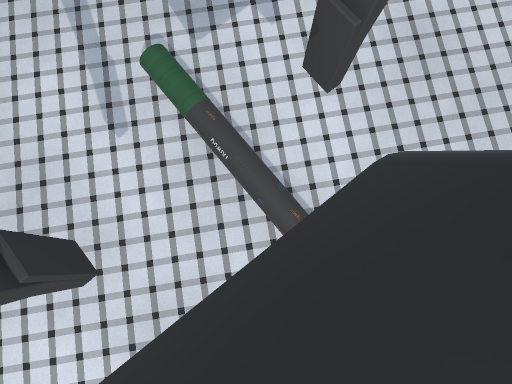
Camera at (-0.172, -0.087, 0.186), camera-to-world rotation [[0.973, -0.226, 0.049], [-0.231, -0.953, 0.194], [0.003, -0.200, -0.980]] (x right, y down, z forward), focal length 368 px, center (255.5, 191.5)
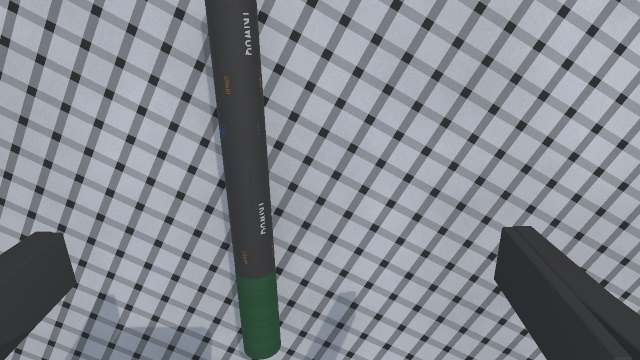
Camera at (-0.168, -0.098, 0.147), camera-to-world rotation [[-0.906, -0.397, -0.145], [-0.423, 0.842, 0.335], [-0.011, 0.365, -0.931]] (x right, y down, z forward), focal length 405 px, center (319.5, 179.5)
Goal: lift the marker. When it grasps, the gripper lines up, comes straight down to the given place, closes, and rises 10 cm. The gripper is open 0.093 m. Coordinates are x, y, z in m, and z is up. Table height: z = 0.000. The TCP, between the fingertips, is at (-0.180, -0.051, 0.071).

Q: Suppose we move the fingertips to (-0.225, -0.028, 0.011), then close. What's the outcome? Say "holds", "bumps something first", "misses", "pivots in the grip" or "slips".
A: bumps something first
